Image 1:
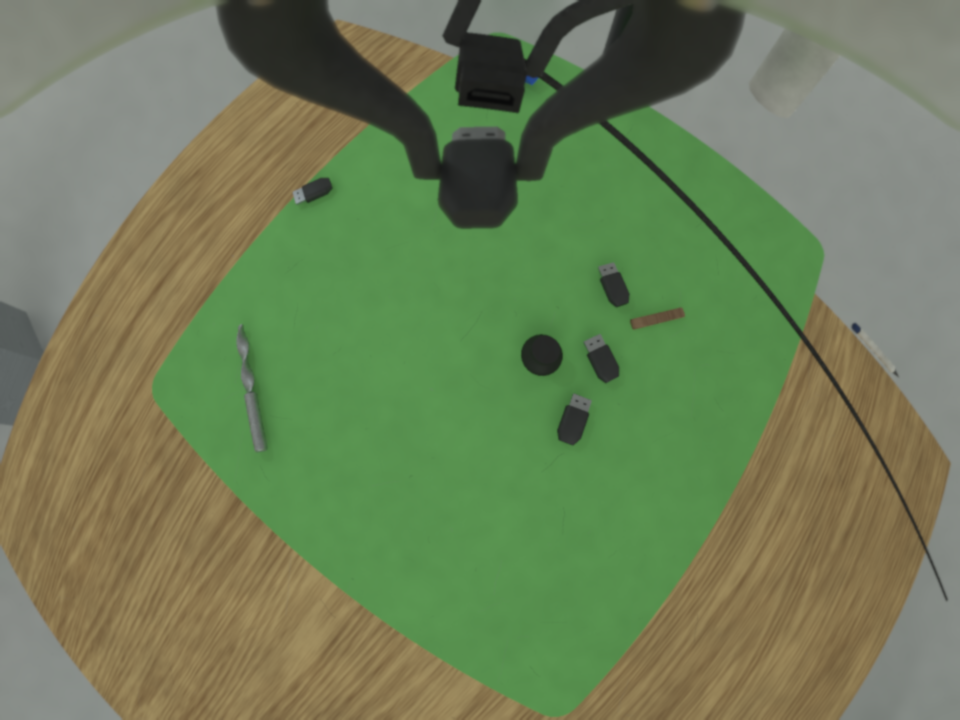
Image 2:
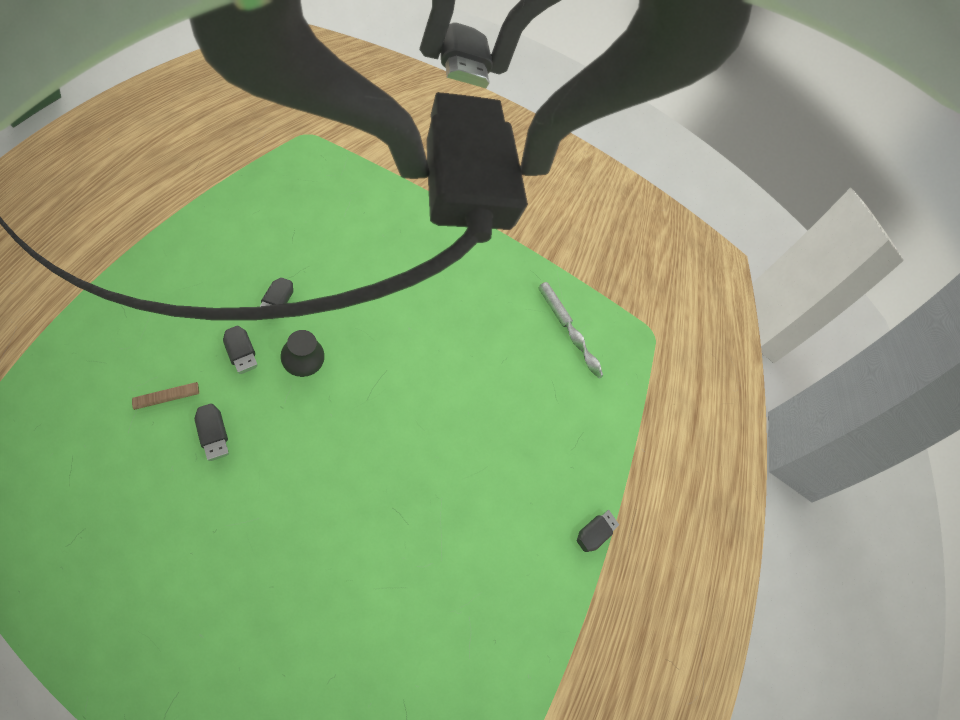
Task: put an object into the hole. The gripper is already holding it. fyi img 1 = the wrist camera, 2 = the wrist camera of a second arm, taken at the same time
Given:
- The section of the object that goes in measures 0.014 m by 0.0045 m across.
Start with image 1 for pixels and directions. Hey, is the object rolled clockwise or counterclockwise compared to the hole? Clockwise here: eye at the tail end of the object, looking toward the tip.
counterclockwise

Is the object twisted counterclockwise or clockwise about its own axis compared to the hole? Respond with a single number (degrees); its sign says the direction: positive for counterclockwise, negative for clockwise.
+10

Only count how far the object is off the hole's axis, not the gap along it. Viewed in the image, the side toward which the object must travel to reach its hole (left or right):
Right

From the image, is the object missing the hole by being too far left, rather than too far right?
Yes

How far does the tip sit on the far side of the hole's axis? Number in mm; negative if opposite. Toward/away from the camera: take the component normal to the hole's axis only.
+1

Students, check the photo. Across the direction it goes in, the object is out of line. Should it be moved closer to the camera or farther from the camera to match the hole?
Closer
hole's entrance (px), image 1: (491, 96)
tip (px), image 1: (478, 132)
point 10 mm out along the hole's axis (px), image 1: (491, 113)
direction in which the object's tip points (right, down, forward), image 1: [0.01, -0.90, 0.43]
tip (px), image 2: (469, 78)
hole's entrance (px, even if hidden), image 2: (465, 107)
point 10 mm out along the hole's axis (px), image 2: (462, 87)
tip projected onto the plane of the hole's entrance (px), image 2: (474, 113)
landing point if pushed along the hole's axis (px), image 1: (479, 100)

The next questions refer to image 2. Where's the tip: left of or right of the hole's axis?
right

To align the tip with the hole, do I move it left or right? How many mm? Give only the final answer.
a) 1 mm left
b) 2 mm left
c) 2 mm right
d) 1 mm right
b
